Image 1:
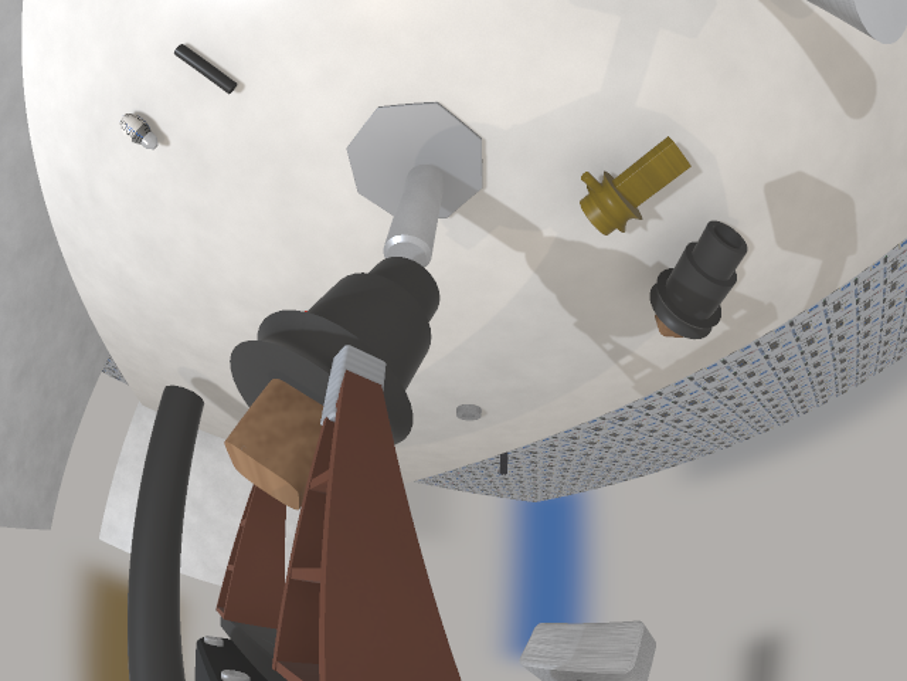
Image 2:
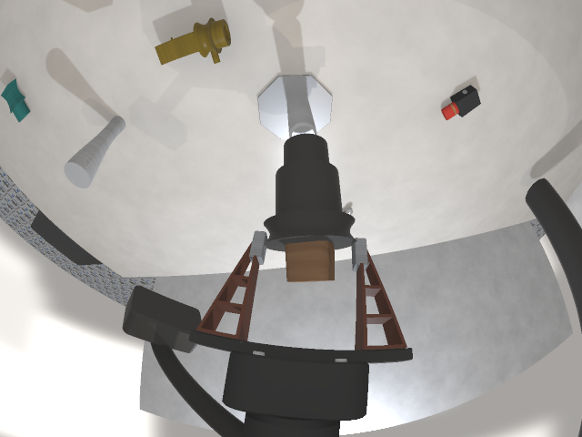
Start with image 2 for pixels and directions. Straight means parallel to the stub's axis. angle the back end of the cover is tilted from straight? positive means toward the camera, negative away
-20°
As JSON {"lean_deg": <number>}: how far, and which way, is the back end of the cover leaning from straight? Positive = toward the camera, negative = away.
{"lean_deg": -20}
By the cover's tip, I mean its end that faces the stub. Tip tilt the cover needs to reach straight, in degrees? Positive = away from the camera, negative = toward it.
+20°
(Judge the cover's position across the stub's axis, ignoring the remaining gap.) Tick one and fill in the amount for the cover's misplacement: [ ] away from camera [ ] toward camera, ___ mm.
Toward camera, 2.3 mm
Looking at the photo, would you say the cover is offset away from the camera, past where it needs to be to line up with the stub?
No
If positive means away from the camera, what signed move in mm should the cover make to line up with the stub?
+2.3 mm
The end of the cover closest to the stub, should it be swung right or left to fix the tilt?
It should be swung left.
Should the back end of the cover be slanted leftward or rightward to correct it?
It should be slanted rightward.
